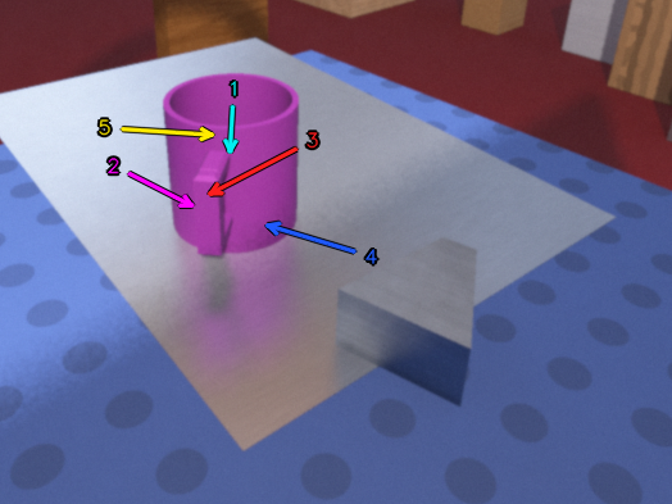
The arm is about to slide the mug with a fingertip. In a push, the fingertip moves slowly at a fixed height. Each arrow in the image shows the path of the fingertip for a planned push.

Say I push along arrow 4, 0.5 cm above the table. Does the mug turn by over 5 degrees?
No
